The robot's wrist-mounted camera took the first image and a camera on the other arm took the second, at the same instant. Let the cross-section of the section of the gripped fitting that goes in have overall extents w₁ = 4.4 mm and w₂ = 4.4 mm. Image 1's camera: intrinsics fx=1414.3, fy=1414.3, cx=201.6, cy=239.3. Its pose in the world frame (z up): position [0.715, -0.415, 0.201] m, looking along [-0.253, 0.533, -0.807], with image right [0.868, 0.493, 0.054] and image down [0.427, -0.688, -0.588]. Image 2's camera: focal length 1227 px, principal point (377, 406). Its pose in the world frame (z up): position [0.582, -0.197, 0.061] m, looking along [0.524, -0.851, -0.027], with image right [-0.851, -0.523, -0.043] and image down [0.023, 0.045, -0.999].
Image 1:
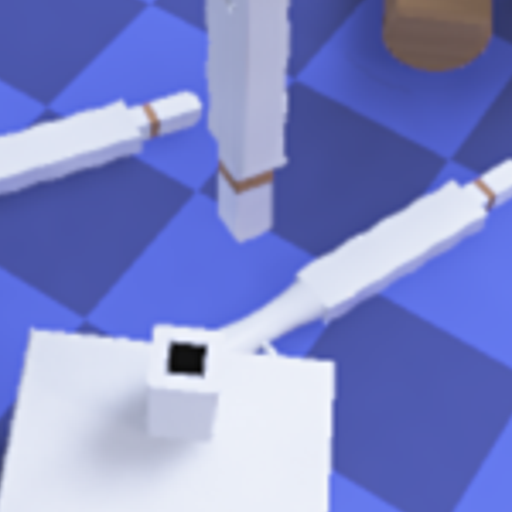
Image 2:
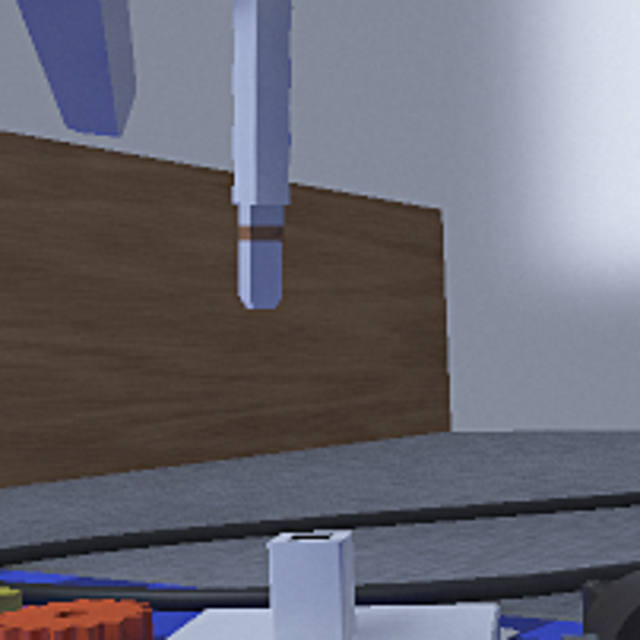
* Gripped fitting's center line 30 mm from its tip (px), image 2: (261, 71)
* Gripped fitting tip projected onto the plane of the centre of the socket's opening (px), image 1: (226, 364)
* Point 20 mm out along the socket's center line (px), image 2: (304, 383)
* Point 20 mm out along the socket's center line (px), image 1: (194, 273)
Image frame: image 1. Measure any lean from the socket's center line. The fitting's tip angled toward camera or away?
toward
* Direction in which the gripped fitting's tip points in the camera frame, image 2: [-0.02, 0.99, 0.16]
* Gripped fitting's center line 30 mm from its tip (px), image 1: (246, 22)
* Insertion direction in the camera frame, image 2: [0.04, 1.00, 0.03]
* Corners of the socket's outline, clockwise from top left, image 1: (169, 340), (207, 344), (203, 377), (165, 373)
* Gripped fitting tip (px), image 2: (260, 308)
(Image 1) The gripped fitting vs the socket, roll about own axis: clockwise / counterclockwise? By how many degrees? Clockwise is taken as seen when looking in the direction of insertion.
Hard to tell from this view: somewhere between 15° counterclockwise and 43° counterclockwise. I'd look again from closer, or from another side.
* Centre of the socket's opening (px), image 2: (311, 536)
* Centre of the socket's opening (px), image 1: (186, 358)
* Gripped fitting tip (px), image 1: (244, 230)
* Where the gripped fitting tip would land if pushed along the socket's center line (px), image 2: (270, 537)
